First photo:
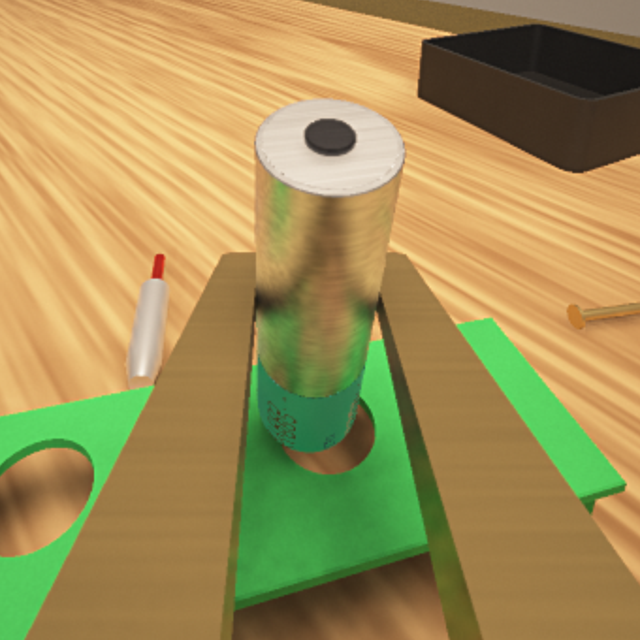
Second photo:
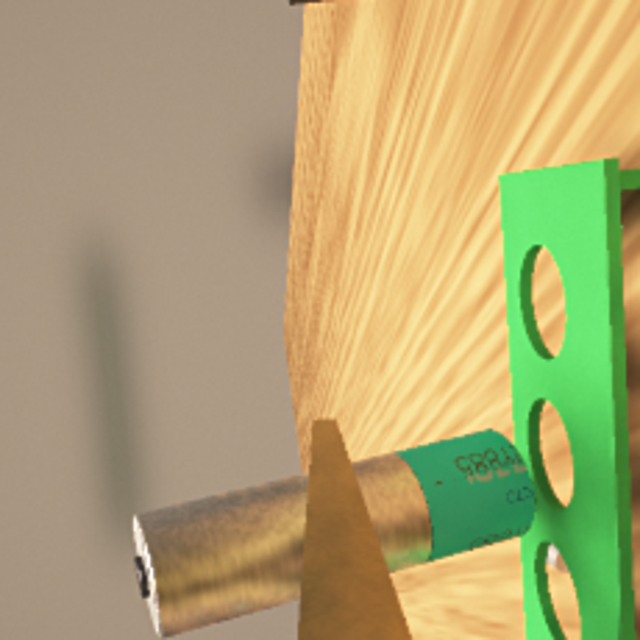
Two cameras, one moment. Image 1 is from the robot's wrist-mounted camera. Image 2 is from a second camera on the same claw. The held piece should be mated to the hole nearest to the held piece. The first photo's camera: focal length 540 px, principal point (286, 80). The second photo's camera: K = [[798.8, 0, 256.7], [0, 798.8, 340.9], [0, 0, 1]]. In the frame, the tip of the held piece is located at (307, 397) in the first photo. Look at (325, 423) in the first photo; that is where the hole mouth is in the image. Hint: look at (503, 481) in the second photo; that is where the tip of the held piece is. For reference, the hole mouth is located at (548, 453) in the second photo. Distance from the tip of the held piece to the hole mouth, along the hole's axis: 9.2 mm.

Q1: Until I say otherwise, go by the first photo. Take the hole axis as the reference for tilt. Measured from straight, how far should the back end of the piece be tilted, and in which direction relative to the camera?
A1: 14°, away from the camera

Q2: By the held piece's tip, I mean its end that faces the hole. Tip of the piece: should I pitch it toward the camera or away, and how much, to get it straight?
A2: Toward, 14°
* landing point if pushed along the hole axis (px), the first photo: (306, 429)
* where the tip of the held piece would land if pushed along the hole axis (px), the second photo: (550, 476)

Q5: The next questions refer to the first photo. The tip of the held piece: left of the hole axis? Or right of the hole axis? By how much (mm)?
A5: left, 4.1 mm

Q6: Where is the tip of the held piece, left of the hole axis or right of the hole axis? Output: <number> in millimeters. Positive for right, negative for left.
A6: -4.1
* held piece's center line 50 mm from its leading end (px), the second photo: (257, 546)

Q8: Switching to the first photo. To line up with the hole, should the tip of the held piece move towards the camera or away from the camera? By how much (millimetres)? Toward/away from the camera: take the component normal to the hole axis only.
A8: away, 1.6 mm

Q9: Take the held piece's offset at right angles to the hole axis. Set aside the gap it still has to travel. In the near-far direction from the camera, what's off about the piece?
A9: It's too near the camera.

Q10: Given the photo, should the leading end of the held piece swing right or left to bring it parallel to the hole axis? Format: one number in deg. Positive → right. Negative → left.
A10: 2

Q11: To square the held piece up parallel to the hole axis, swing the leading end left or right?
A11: right
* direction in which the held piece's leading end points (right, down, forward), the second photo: [0.95, -0.18, 0.26]
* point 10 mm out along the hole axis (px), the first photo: (327, 389)
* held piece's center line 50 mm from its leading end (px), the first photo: (321, 237)
